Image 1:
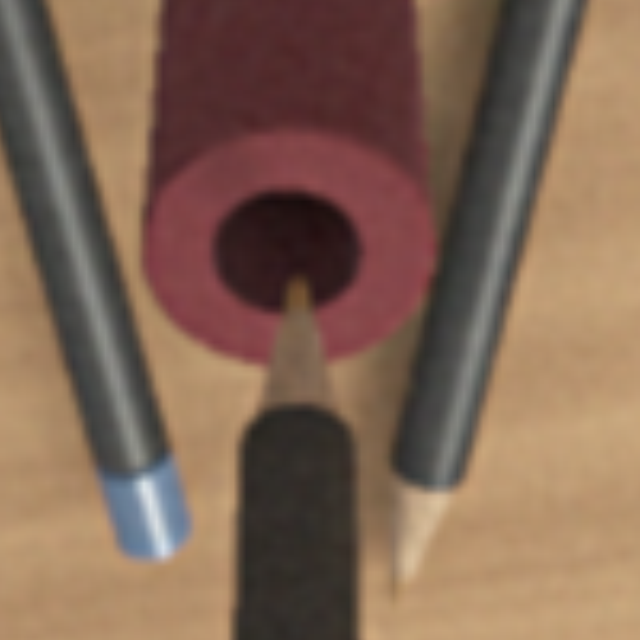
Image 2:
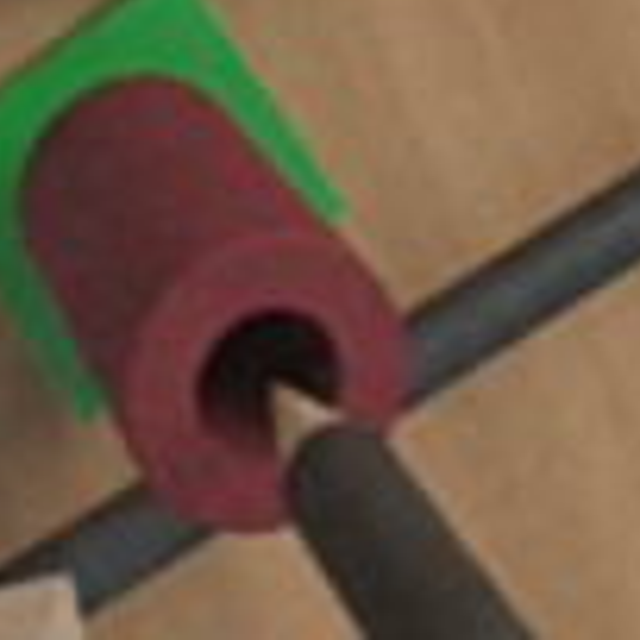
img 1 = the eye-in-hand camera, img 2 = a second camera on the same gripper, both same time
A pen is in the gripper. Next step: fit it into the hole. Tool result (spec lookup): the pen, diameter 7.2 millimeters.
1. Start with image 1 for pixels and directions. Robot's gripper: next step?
It's lined up and straight, so guide it straight in.
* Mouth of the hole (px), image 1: (286, 252)
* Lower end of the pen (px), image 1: (298, 282)
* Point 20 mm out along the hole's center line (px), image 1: (285, 458)
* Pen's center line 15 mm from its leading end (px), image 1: (297, 438)
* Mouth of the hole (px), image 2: (269, 384)
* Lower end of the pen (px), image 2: (276, 391)
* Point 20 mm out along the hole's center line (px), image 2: (345, 493)
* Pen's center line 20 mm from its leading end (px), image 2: (354, 504)
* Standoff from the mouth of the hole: 3.4 mm
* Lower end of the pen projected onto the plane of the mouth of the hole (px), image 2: (265, 374)
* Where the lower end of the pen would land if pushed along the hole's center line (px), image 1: (298, 251)
